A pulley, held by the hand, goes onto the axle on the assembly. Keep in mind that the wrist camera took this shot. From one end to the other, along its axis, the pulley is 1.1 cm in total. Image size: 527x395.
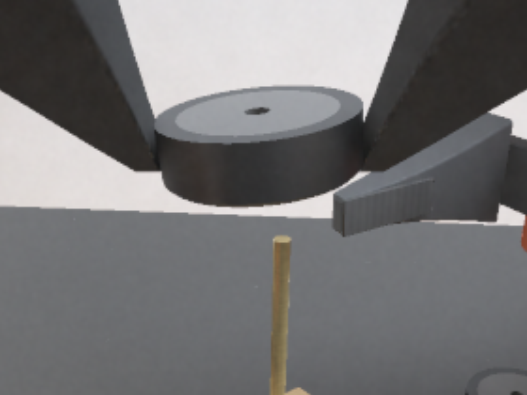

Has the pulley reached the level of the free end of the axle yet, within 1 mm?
no

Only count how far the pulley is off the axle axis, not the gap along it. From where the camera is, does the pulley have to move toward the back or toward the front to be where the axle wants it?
front

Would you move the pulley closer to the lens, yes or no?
Yes

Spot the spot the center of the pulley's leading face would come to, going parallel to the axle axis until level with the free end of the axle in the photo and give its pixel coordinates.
x=261, y=232

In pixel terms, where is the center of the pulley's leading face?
x=262, y=171

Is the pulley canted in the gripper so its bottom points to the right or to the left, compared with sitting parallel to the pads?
right

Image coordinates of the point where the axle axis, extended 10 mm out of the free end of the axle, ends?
x=283, y=189

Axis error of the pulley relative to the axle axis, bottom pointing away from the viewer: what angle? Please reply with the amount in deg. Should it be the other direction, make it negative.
-0.4

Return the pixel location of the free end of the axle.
x=282, y=239

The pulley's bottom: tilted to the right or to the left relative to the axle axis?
right

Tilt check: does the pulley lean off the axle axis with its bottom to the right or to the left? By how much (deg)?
right, 5.2 degrees
